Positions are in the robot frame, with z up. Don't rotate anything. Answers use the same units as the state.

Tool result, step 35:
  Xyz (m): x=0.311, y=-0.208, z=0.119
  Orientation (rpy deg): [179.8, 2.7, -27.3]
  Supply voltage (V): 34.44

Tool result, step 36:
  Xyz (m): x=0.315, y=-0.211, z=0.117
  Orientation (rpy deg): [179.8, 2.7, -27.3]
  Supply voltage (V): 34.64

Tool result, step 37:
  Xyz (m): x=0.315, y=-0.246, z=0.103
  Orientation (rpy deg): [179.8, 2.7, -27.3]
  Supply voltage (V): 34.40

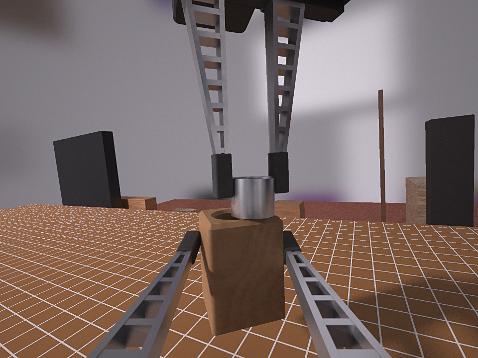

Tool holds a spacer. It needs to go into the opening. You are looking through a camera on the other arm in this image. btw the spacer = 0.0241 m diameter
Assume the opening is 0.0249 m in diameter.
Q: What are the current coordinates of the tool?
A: x=0.315, y=-0.246, z=0.103
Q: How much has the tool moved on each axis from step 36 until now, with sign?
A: x=0.000, y=-0.035, z=-0.014
